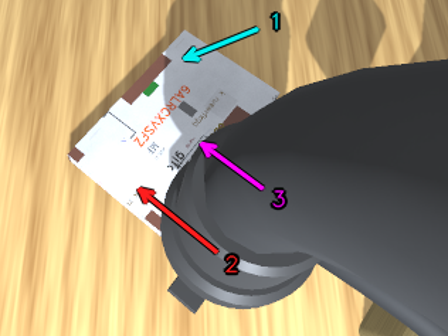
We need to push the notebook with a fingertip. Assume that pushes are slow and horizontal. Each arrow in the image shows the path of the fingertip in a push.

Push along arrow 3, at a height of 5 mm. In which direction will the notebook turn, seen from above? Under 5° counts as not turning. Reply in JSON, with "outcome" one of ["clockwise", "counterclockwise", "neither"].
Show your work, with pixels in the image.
The push goes from [261, 188] to [202, 144].
In the image, it goes mostly left.
The center of mass is at [176, 125].
The push's line passes through the center of mass.
Pushing left, through the center of mass, slides it with almost no turn.
Answer: {"outcome": "neither"}
